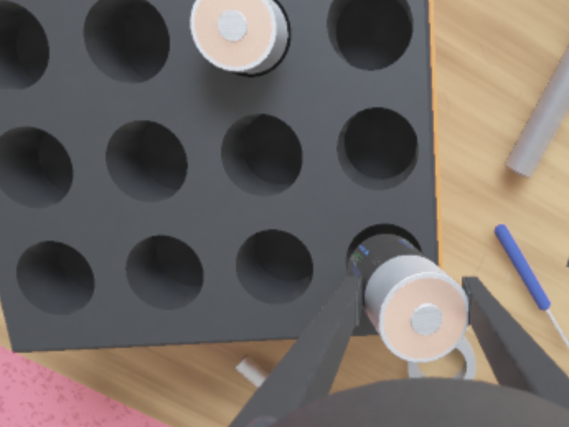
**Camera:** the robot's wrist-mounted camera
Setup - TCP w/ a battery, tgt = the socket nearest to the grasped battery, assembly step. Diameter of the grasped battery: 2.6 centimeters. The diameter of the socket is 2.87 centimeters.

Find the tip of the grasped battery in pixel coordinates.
(384, 270)
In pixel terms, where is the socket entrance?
(384, 261)
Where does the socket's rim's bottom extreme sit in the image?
(385, 299)
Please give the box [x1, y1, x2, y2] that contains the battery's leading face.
[347, 233, 420, 306]
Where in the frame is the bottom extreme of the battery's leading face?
(384, 306)
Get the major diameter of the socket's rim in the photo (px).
78 px
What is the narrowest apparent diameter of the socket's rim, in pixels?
75 px
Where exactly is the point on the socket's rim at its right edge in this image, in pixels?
(423, 261)
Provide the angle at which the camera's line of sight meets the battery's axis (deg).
20°
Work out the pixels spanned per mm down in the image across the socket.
2.6
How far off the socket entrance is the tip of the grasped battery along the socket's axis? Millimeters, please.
Unclear from nearly end-on: roughly 6 to 30 mm. A look from the side would help.
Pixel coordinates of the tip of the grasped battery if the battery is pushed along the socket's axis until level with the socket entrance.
(385, 260)
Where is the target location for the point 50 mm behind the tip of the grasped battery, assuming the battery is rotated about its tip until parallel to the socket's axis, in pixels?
(379, 320)
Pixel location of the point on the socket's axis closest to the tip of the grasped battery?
(383, 271)
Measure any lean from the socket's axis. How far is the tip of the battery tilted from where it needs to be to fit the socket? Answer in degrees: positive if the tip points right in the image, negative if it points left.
-15°
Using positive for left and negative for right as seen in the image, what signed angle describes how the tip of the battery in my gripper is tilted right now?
15°
